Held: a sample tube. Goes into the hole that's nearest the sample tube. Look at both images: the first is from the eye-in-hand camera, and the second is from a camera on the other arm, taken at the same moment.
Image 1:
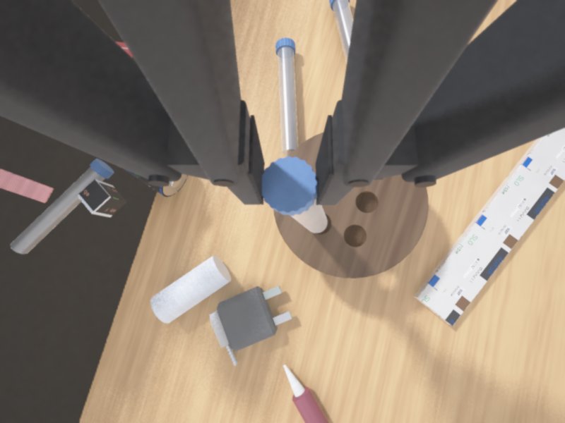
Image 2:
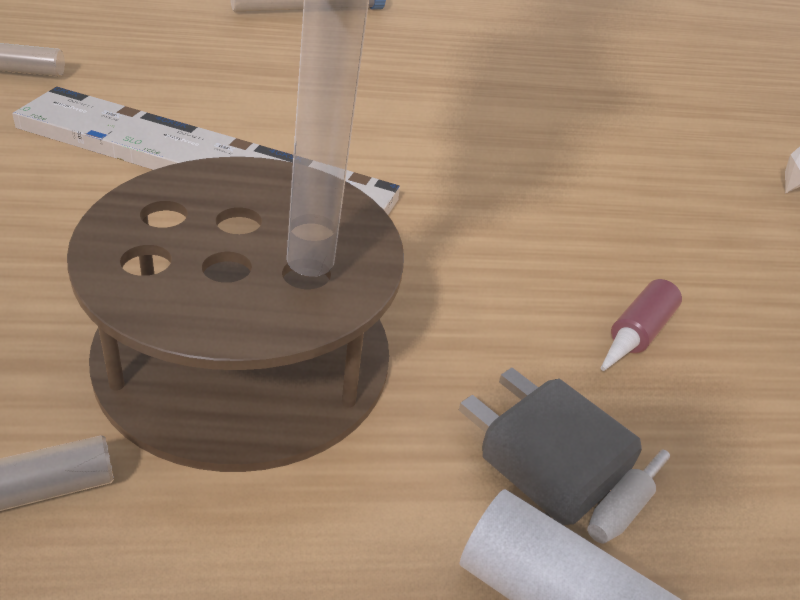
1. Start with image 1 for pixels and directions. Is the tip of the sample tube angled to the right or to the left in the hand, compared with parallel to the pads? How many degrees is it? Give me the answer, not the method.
10° right
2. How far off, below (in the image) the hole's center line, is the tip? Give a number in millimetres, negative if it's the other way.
0
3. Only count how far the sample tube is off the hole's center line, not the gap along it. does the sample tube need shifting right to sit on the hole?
yes
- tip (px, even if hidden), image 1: (316, 222)
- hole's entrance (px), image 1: (320, 223)
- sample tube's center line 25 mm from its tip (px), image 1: (312, 217)
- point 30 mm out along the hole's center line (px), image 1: (323, 218)
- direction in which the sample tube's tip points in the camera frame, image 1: [0.20, 0.15, 0.97]
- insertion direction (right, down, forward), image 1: [0.08, 0.15, 0.99]
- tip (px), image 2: (310, 261)
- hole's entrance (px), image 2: (306, 273)
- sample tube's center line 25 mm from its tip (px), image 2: (316, 201)
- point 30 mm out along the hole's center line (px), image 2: (310, 196)
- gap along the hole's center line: 8 mm
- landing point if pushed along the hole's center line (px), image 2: (309, 279)
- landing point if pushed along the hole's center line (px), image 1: (316, 223)
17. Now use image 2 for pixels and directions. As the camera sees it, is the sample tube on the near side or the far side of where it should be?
the near side
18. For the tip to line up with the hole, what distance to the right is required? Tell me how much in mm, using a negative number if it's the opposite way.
-1
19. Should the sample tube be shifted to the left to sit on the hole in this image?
Yes
